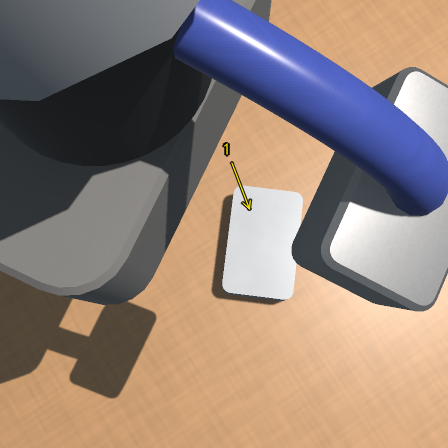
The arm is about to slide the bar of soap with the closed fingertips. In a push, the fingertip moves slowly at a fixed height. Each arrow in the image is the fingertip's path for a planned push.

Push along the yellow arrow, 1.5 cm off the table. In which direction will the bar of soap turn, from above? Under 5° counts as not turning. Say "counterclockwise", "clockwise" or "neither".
neither
